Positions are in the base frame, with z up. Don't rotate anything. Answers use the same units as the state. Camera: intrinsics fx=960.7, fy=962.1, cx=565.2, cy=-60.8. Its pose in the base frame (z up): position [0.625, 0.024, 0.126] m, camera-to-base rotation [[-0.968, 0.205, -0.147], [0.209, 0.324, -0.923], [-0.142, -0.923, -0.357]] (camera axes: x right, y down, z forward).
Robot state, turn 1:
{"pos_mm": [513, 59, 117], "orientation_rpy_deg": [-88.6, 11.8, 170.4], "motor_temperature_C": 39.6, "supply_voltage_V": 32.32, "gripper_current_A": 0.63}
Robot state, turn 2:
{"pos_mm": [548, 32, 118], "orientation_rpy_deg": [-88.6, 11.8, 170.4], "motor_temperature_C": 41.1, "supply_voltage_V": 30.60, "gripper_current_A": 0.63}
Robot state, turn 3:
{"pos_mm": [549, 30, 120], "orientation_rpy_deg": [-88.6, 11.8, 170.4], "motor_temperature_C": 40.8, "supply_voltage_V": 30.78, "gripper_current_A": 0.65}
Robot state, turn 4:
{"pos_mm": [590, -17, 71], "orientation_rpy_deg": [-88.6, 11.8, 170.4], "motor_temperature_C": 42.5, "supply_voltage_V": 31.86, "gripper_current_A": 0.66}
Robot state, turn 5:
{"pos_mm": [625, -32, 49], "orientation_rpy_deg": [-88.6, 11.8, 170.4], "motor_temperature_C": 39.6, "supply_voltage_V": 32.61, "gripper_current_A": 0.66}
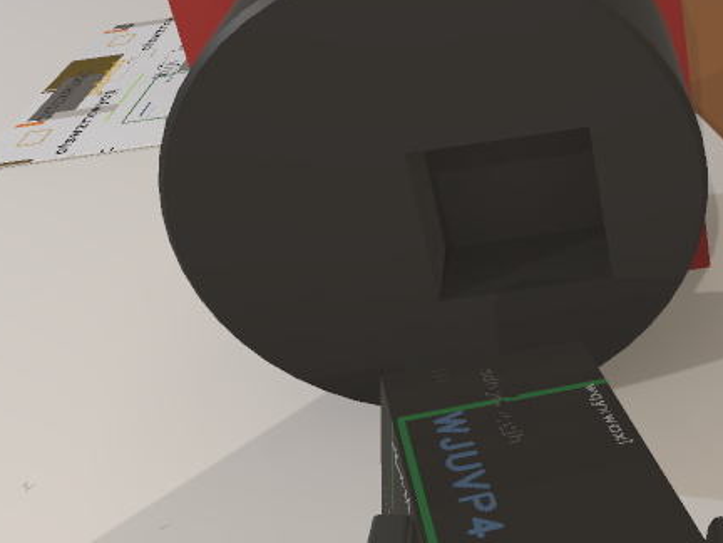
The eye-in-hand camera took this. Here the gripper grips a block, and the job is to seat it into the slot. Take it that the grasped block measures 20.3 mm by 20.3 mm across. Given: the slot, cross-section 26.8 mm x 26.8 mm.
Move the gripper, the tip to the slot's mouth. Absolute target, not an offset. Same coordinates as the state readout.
[616, -78, 42]

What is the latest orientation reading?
[-88.6, 11.8, 170.4]

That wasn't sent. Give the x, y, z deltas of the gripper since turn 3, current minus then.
[76, -62, -71]

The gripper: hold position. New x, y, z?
[625, -32, 49]
